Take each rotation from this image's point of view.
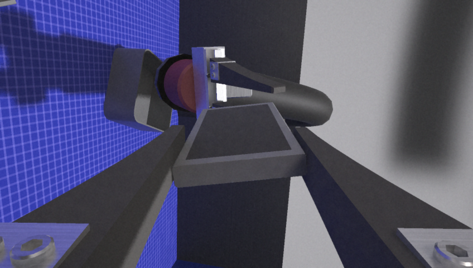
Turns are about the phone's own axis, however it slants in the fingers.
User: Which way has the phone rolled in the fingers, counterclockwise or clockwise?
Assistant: counterclockwise
